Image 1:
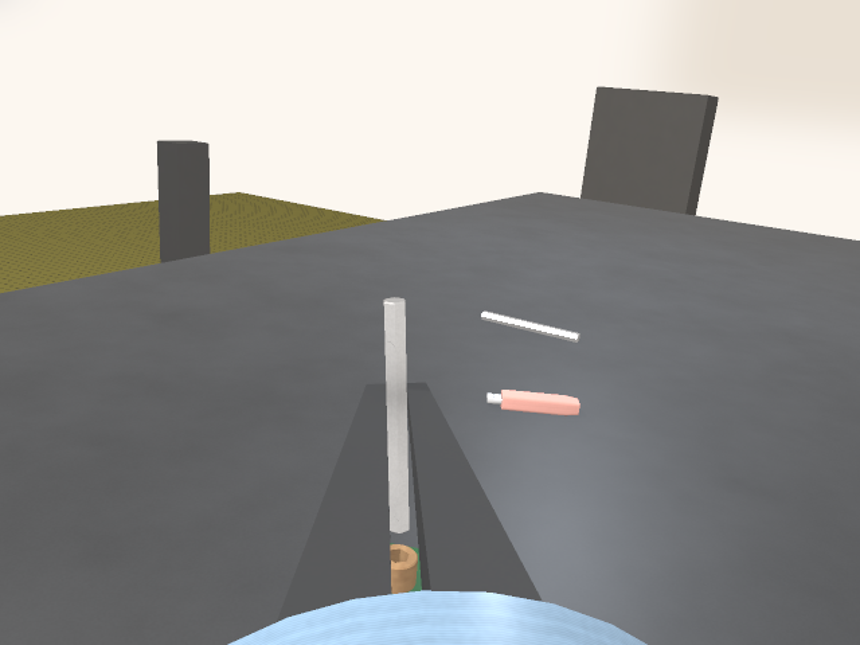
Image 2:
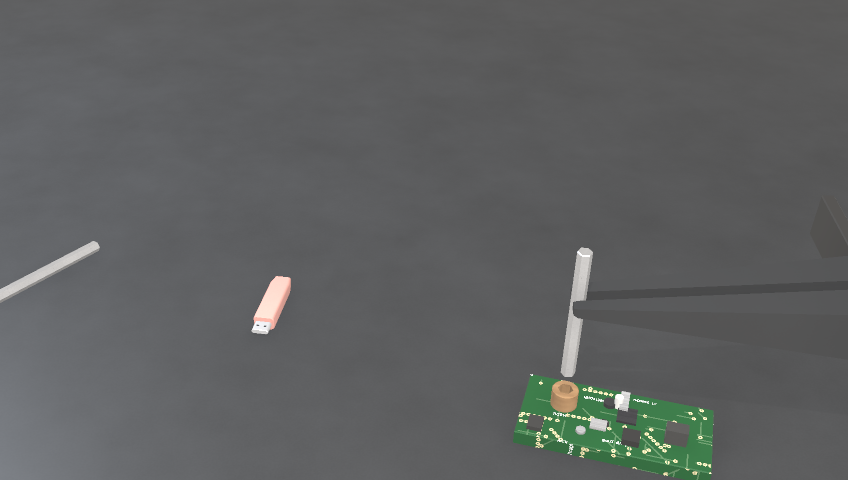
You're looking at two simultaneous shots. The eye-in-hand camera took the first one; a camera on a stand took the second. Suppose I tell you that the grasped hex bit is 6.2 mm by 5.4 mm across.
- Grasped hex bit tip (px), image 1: (399, 528)
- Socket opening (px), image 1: (397, 555)
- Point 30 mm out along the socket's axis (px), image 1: (405, 462)
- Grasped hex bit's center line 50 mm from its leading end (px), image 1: (395, 362)
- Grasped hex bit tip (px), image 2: (567, 373)
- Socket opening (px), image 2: (565, 388)
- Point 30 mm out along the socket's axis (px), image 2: (573, 334)
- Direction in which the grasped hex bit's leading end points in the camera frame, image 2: [-0.01, 0.80, 0.61]
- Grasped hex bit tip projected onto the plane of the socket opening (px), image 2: (565, 389)
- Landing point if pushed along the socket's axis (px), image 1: (397, 555)
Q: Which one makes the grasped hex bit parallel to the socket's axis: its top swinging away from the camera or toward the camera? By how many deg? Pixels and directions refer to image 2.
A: Away, 5°
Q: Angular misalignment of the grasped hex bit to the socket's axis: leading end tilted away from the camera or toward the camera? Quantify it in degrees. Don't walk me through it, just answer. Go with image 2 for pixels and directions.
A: Away, 5°
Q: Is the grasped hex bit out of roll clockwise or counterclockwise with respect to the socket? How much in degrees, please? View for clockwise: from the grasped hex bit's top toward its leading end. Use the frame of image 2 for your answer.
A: Counterclockwise, 14°
